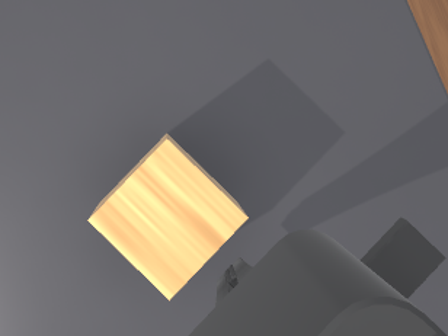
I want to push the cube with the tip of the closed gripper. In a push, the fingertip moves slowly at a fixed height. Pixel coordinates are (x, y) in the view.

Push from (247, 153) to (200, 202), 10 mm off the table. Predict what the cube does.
It slides, and turns clockwise by about 10° (seen from above).
